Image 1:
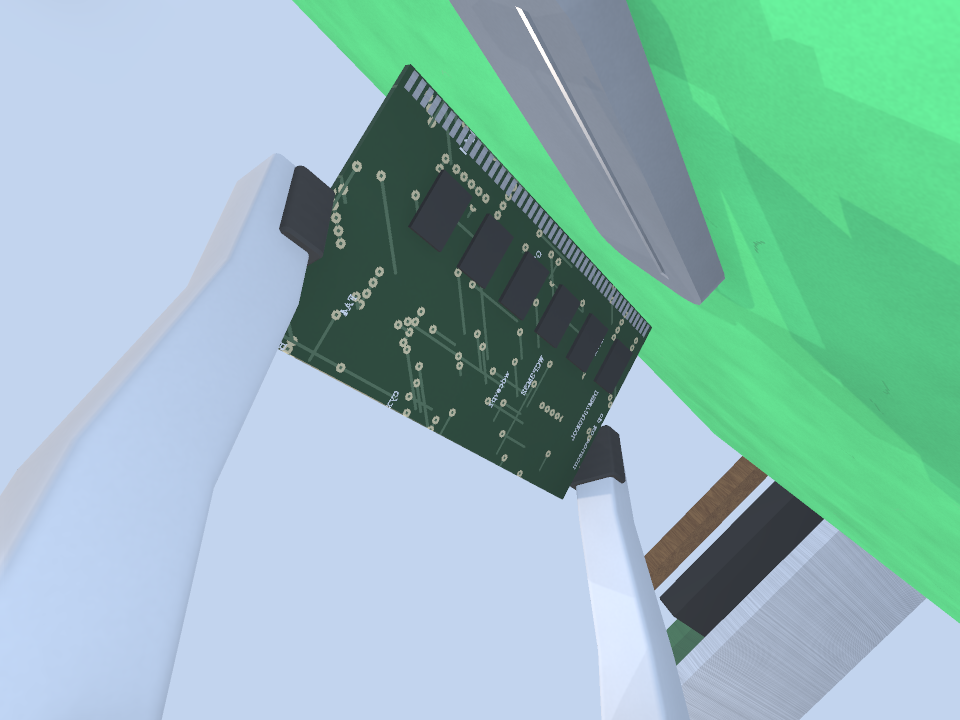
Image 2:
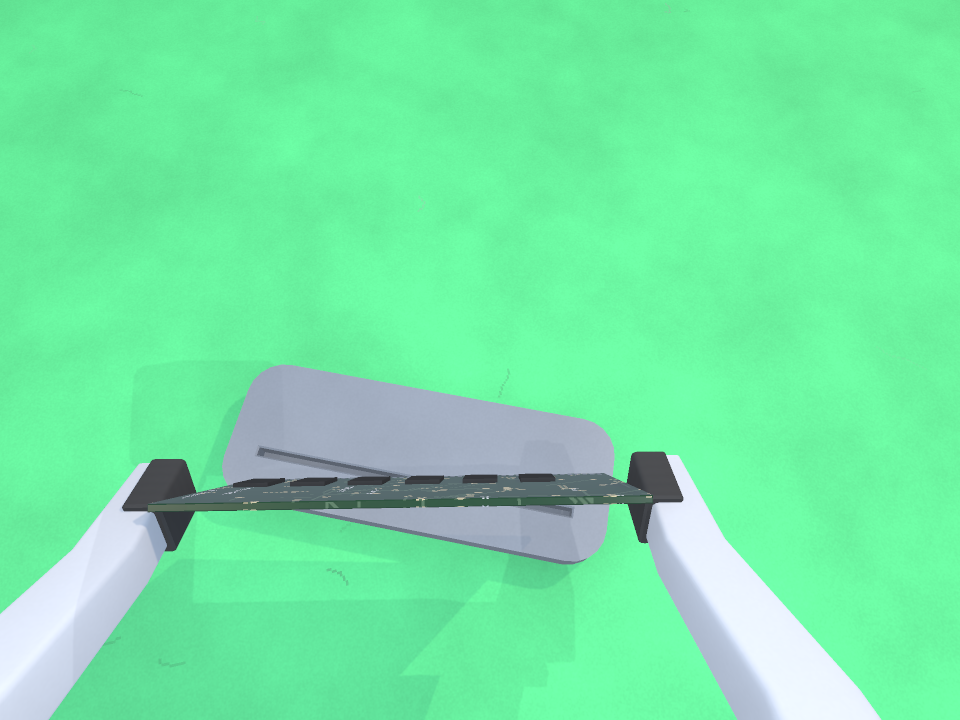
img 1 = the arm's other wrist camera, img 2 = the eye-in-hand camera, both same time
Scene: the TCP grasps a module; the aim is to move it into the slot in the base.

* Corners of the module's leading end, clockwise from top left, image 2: (262, 479), (594, 473), (594, 479), (262, 485)
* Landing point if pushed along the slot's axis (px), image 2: (431, 491)
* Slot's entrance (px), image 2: (412, 481)

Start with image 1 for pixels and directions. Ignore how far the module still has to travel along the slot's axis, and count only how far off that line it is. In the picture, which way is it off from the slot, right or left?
left
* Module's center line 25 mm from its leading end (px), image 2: (416, 488)
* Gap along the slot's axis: 17.3 mm
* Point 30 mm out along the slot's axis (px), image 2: (401, 455)

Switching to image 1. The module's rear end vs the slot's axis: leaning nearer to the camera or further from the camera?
Nearer

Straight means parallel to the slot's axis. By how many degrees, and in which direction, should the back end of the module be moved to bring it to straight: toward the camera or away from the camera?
12°, away from the camera
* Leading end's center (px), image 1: (557, 225)

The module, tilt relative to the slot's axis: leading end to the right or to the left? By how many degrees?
13° left
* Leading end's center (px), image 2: (427, 479)
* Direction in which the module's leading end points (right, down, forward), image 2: [0.02, 0.10, 0.99]
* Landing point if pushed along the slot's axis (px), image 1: (610, 167)
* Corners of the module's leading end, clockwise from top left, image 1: (415, 74), (420, 74), (648, 322), (643, 321)

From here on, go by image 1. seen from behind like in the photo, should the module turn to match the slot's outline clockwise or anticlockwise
clockwise

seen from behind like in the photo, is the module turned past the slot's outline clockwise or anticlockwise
anticlockwise

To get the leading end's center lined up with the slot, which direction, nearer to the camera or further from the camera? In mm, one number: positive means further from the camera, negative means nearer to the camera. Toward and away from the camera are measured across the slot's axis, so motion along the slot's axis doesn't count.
6.5
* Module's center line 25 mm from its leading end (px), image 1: (504, 321)
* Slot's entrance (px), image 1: (613, 180)

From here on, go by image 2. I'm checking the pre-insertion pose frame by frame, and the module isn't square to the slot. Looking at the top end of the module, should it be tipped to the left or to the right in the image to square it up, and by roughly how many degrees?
To the right, about 2°

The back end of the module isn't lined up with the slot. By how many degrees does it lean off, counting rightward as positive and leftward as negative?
-2°
